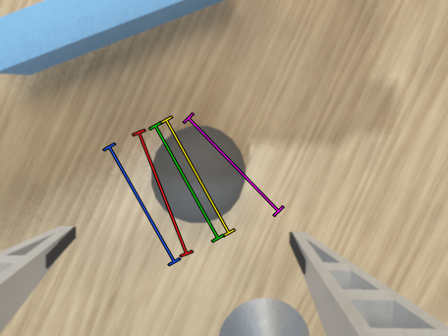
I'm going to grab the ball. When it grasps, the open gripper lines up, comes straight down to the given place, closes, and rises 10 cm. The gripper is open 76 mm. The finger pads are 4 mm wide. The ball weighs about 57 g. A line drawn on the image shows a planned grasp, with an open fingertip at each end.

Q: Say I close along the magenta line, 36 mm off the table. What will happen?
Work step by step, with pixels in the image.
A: Open fingertips: (188, 118) and (278, 211)
Way in: clear.
The fingers overlap it by 14 mm from their tips.
They meet a corner or a slope.
That's too steep for friction to hold.
Answer: It slips out as the fingers close.
